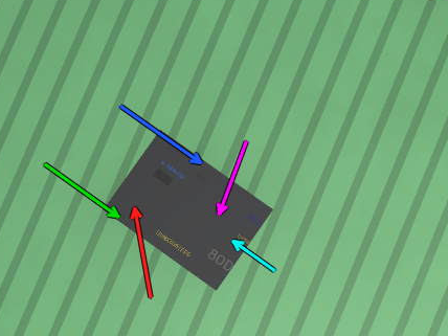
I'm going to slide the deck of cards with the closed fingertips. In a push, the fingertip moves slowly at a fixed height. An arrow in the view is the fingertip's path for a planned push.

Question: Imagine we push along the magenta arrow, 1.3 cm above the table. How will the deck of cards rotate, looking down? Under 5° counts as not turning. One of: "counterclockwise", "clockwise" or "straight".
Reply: clockwise
